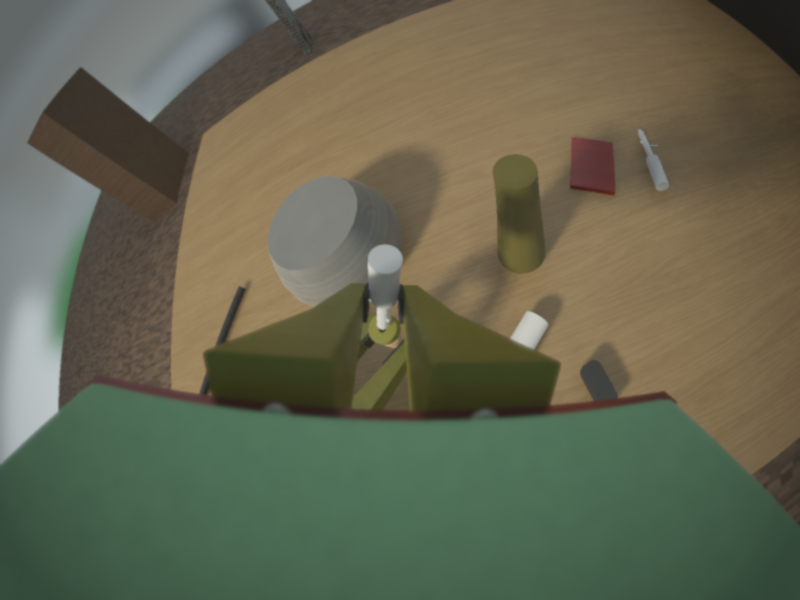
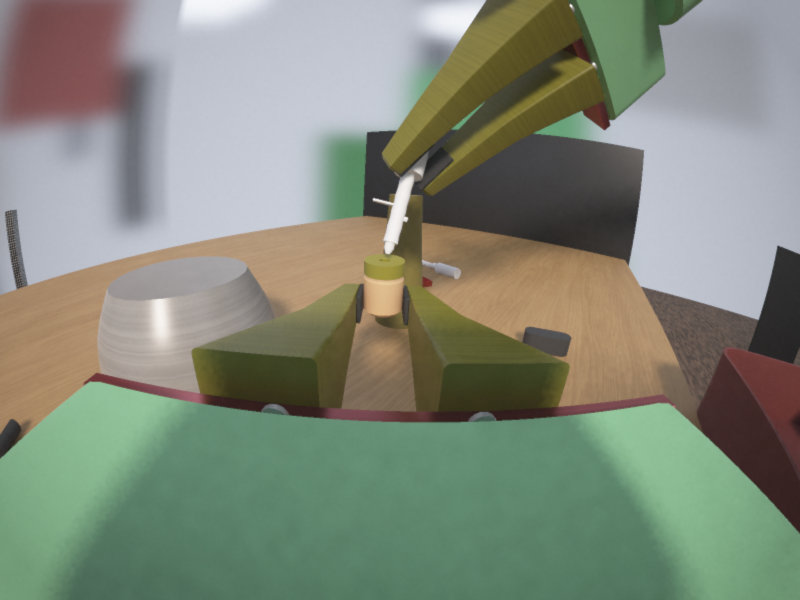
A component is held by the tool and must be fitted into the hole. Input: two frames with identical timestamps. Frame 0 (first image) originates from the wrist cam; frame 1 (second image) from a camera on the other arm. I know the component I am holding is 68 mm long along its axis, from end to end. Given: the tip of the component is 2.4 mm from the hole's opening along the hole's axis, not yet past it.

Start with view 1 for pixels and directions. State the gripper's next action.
Swing the component's back end 20° toward the bottom of the picture and 20° away from the viewer, pivoting on its tip. Shift the component 0.001 m toward the bottom of the picture and 0.001 m away from the viewer. Then slide it straight in.
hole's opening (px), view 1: [382, 328]
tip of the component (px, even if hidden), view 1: [382, 327]
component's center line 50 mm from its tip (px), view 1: [384, 282]
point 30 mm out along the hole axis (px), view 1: [354, 317]
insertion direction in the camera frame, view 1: [0.39, 0.24, 0.89]
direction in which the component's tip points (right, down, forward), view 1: [-0.06, 0.44, 0.90]
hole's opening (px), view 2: [384, 259]
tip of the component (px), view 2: [387, 253]
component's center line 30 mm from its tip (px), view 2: [404, 190]
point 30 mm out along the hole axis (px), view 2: [388, 189]
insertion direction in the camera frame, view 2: [-0.06, 0.91, 0.41]
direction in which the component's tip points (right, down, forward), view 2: [-0.24, 0.97, -0.04]
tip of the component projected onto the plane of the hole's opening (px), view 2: [387, 259]
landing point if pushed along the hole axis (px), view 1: [384, 327]
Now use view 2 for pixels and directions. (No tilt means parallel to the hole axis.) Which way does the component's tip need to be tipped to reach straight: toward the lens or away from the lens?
Away from the lens, by 26°.
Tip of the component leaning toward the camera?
Yes
